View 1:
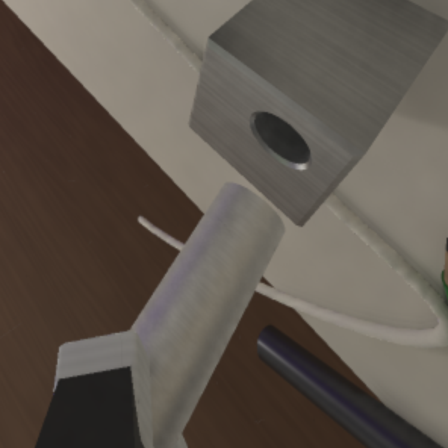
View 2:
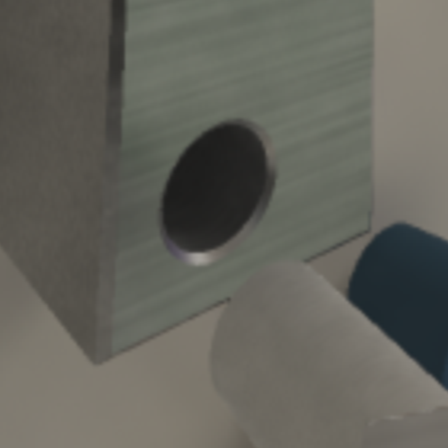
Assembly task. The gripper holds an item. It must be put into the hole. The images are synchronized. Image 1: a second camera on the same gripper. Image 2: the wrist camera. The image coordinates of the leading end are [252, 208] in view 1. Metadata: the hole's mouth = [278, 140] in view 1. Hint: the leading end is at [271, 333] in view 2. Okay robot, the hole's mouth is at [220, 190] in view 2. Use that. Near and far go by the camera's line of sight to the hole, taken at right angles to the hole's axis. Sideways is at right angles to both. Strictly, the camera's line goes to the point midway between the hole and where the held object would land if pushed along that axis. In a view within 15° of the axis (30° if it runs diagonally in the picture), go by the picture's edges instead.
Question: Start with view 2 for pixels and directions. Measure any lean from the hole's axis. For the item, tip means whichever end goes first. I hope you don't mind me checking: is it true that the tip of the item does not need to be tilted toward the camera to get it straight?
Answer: No
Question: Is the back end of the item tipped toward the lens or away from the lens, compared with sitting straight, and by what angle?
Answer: Toward the lens, 6.5°
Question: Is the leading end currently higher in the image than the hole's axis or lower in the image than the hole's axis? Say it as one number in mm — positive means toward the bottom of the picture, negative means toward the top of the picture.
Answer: 7.4
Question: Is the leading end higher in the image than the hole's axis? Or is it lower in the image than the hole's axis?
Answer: lower
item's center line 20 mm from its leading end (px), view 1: [197, 304]
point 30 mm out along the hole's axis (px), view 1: [197, 236]
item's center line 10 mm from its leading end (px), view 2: [315, 382]
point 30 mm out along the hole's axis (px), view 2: [366, 297]
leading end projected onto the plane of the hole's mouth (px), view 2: [183, 255]
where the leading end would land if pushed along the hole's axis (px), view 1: [304, 143]
